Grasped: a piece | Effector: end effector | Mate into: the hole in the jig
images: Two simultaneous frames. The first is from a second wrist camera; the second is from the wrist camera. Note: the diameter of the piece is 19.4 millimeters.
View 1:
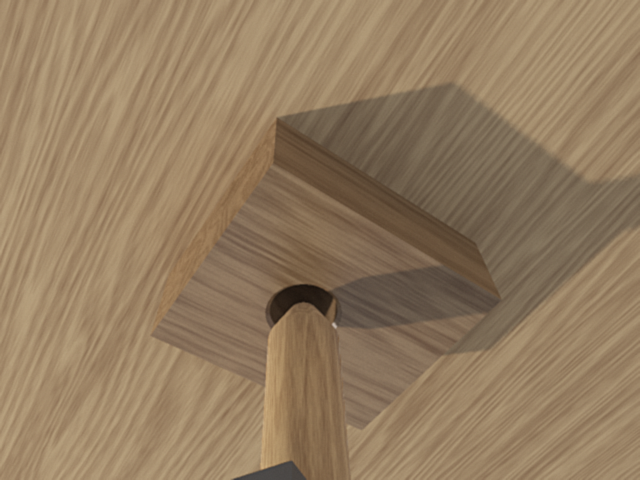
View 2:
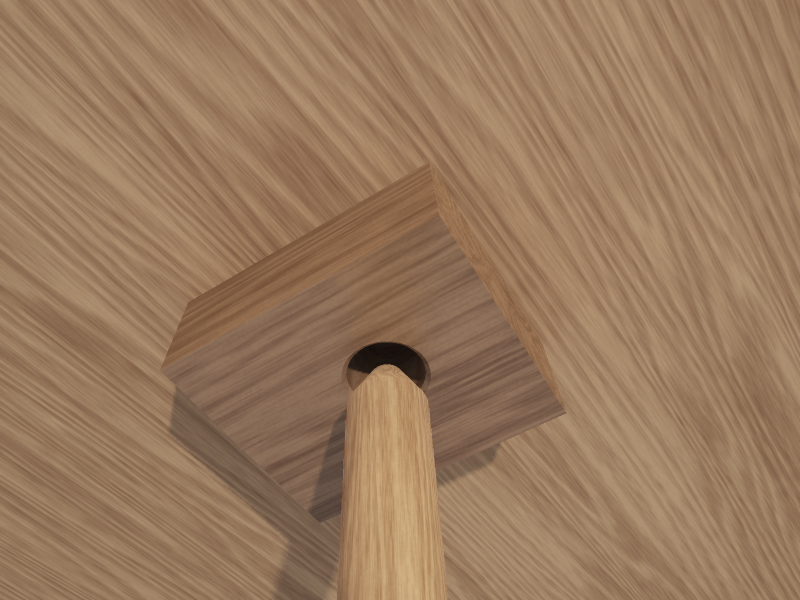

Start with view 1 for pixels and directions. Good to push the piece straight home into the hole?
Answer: Yes. It's lined up and straight, so push it straight in.
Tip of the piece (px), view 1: [303, 313]
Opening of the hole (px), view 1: [303, 313]
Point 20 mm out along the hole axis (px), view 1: [304, 363]
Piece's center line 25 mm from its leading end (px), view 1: [304, 377]
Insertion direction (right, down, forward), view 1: [-0.03, -0.54, 0.84]
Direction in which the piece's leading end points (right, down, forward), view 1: [-0.03, -0.54, 0.84]
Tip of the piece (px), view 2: [386, 377]
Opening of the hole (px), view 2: [386, 377]
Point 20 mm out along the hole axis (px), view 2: [387, 434]
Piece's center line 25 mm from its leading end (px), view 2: [388, 450]
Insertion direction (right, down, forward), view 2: [-0.03, -0.54, 0.84]
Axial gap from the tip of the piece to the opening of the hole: 0.1 mm
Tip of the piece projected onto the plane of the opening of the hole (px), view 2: [386, 377]
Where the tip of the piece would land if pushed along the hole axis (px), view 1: [303, 313]
